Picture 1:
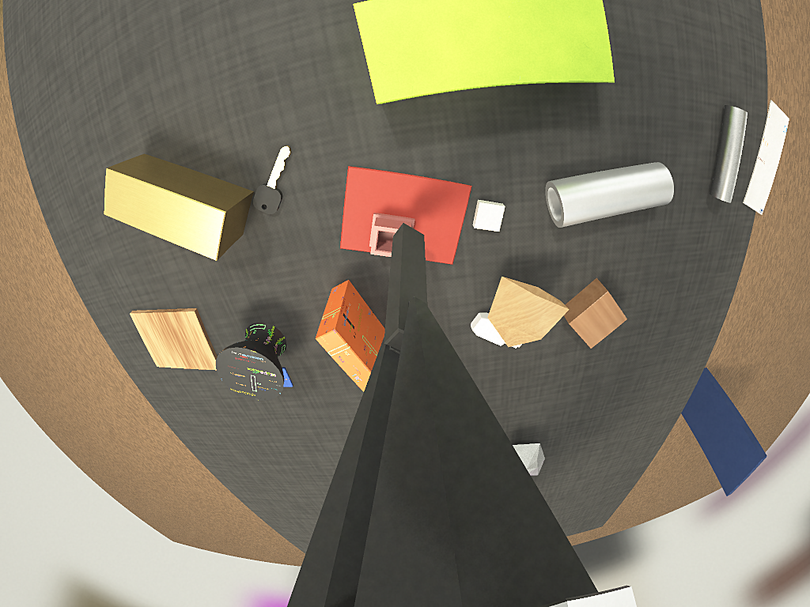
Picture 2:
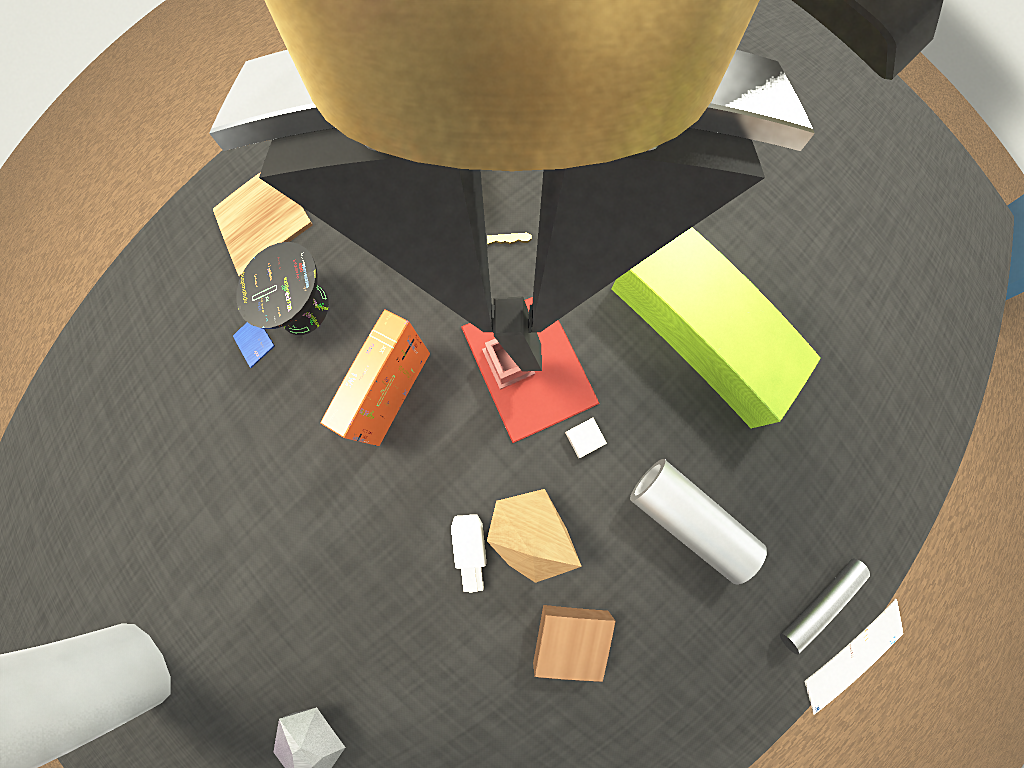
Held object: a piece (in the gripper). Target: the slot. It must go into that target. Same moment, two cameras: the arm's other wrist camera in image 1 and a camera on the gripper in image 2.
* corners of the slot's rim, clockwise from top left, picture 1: [378, 231], [405, 235], [402, 254], [376, 250]
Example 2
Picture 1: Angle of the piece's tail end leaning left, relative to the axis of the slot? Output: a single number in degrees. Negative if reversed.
0.7
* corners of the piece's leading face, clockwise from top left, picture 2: [523, 347], [540, 346], [540, 369], [523, 370]
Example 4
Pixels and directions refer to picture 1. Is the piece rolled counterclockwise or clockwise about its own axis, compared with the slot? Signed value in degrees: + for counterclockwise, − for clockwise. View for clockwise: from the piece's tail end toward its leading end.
-24.1
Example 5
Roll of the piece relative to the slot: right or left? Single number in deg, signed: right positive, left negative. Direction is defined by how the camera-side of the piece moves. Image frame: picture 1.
24.1
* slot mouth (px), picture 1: [390, 242]
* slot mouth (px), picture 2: [508, 353]
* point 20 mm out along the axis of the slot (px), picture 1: [389, 256]
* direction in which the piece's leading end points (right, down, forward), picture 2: [0.15, 0.13, 0.98]
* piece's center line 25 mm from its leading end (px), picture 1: [408, 258]
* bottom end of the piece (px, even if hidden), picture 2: [531, 358]
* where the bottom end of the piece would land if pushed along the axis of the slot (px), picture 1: [408, 230]
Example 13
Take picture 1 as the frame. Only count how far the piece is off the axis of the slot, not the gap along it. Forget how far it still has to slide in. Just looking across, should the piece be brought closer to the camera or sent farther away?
farther away
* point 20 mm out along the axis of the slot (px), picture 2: [508, 343]
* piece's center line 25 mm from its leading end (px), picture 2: [526, 349]
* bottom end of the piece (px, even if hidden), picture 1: [408, 234]
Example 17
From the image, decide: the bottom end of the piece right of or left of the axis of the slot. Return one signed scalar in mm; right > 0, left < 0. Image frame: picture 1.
10.8
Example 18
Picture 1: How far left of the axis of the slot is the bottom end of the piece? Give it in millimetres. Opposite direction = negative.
-10.8
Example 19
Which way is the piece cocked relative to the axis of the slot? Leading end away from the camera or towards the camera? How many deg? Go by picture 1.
9.5° towards
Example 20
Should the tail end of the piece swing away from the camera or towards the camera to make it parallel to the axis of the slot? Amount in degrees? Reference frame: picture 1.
9.5° towards
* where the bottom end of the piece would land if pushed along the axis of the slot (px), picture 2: [531, 361]
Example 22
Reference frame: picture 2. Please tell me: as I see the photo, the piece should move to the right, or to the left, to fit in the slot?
To the left
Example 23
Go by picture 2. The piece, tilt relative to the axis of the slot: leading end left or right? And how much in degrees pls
8.2° right
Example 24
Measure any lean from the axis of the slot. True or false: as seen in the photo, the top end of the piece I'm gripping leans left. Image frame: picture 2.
True
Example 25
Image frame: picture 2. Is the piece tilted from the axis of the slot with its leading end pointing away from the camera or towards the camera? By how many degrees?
4.8° away
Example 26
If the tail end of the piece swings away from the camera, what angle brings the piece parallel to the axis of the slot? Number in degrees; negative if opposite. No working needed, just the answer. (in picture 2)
4.8
